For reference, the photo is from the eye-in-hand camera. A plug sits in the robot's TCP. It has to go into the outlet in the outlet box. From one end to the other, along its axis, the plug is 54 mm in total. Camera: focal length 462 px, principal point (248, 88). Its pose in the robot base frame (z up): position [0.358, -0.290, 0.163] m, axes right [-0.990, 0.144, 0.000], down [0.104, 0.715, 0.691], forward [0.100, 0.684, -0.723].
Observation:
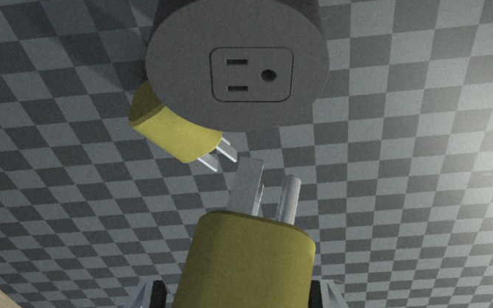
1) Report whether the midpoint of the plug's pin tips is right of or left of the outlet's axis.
right

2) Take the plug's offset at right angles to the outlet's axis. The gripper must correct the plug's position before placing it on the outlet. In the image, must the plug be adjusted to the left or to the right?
To the left

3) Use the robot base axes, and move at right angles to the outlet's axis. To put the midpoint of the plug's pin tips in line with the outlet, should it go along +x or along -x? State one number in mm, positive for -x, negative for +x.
-5.9

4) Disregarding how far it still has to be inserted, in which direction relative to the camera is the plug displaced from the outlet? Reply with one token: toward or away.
toward

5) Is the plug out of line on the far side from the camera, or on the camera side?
On the camera side, 5.1 mm.

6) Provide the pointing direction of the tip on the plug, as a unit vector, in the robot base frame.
[-0.24, -0.09, -0.97]

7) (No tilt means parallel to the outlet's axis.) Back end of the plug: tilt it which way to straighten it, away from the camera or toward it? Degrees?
Toward the camera, 7°

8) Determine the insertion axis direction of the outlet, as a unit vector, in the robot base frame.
[0.00, 0.00, -1.00]

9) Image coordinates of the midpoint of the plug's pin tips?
(271, 174)

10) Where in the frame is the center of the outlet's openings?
(251, 76)

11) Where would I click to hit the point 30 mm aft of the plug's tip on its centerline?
(246, 286)

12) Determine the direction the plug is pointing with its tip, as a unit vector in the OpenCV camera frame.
[0.22, -0.76, 0.61]

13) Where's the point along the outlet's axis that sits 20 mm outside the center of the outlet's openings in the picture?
(251, 117)

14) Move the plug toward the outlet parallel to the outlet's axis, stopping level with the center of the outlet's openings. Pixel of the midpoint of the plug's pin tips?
(266, 64)

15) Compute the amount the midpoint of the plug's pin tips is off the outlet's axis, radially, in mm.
7.4 mm
